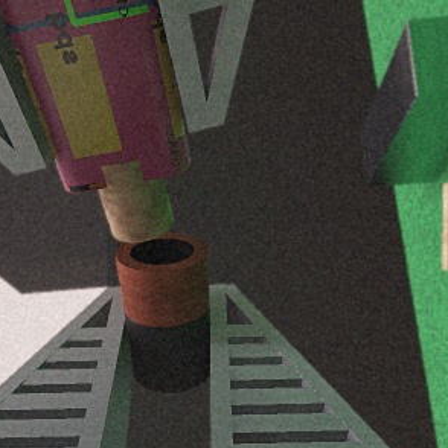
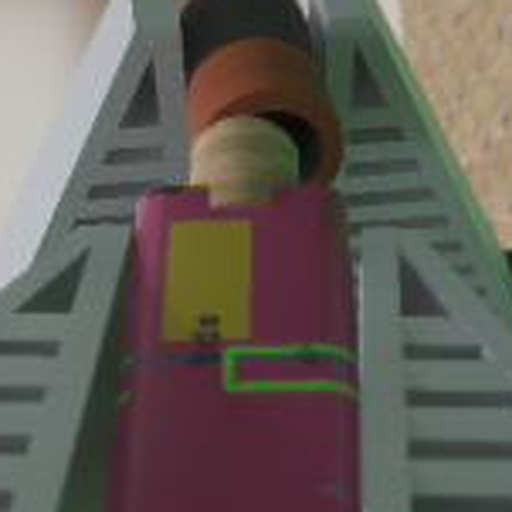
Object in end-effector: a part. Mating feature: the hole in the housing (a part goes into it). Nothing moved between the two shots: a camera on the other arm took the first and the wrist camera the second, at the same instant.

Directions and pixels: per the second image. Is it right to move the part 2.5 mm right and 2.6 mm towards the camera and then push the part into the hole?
Not yet. That move goes the wrong way. Swing the part's back end 9 deg right and 4 deg towards the camera, pivoting on its tip. Shift the part 2.5 mm right and 2.6 mm away from the camera. Then push it straight in.
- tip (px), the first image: [143, 227]
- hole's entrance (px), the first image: [162, 250]
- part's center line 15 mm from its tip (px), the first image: [115, 127]
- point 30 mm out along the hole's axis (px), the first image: [140, 16]
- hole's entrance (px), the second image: [271, 155]
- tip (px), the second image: [245, 157]
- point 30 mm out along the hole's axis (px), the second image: [324, 373]
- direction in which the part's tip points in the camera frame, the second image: [-0.04, -0.79, 0.61]
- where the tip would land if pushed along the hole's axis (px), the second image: [241, 139]
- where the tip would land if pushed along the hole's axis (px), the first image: [145, 245]
